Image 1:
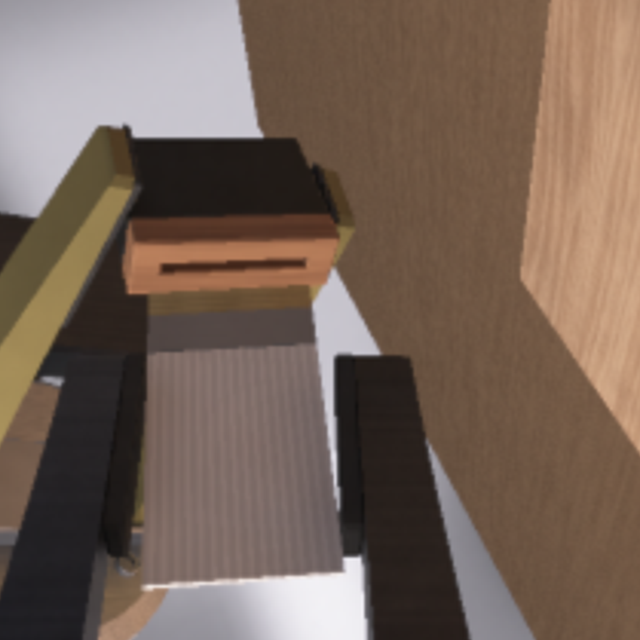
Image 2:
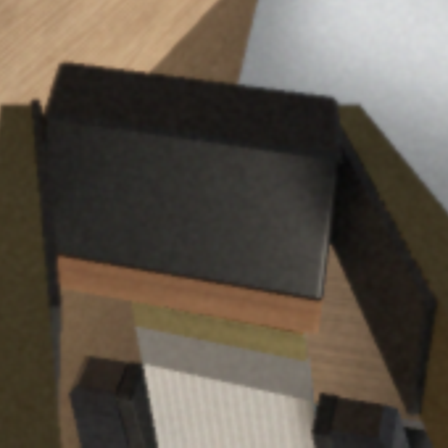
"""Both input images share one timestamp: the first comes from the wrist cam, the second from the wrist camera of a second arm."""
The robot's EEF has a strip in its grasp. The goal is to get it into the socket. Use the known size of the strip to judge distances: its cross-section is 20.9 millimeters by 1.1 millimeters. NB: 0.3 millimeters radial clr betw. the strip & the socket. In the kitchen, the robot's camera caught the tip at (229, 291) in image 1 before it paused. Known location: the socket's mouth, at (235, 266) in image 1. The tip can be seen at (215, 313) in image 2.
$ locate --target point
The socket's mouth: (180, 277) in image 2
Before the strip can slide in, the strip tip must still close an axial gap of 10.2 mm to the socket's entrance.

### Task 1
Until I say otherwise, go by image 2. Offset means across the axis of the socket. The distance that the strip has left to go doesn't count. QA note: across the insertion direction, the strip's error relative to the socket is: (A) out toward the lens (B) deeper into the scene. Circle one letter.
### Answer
B
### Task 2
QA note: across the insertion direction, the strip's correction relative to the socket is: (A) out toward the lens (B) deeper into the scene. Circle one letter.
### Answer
A
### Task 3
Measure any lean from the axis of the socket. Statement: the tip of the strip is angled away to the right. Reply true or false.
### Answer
false
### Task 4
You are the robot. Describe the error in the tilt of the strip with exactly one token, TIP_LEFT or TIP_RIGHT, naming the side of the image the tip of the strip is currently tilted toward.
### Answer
TIP_LEFT
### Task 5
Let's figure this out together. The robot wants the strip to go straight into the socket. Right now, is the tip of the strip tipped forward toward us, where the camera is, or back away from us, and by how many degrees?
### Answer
Back away from us, 3 degrees.
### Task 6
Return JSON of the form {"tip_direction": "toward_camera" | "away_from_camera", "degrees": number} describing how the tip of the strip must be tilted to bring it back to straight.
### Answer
{"tip_direction": "toward_camera", "degrees": 3}
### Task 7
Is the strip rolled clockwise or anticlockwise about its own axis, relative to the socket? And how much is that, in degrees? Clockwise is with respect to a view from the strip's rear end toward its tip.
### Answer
anticlockwise, 11°
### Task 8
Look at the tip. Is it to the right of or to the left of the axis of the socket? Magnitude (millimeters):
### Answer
right, 4.2 mm
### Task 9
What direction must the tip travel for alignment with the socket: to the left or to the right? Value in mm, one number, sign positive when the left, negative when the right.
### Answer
4.2
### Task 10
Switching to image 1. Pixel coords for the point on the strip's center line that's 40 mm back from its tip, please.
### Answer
(243, 573)
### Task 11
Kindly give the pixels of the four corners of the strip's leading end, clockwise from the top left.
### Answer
(148, 292), (309, 284), (309, 290), (149, 298)
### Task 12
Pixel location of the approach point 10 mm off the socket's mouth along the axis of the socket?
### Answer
(252, 317)
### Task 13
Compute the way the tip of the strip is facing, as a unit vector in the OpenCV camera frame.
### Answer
[-0.07, -0.68, 0.73]
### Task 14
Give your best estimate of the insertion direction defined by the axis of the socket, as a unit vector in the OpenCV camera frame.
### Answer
[-0.25, -0.65, 0.72]
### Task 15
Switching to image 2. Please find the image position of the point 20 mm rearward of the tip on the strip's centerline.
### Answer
(234, 440)
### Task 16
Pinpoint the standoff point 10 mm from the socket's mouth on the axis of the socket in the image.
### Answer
(176, 341)
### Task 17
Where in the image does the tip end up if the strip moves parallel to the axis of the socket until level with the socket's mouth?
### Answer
(220, 248)
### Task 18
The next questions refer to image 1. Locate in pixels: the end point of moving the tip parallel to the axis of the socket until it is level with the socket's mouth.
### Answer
(213, 239)
